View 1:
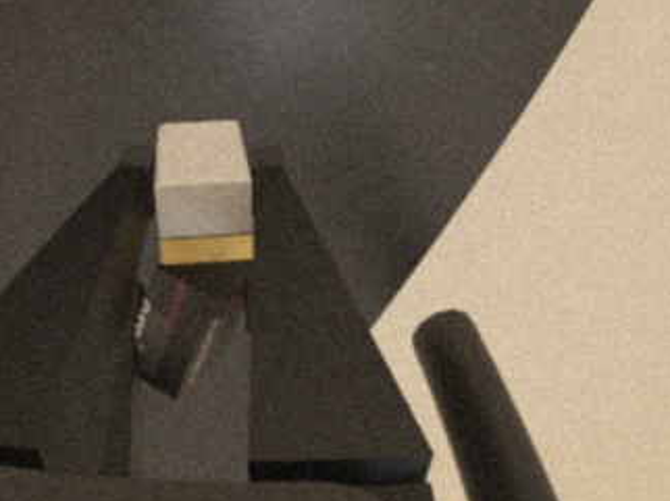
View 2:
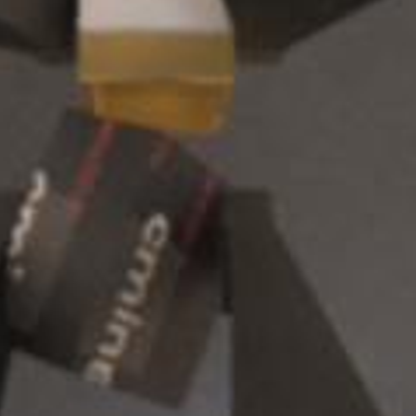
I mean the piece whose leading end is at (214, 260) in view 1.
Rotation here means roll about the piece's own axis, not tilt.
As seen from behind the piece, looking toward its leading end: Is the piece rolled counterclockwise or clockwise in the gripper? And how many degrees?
Counterclockwise, 25.9°

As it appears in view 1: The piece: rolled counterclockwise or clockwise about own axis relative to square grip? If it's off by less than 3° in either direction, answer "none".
Clockwise

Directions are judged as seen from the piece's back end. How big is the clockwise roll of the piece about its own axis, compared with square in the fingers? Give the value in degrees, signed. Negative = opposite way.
-25.9

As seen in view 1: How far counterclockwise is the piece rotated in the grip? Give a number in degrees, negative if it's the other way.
-25.9
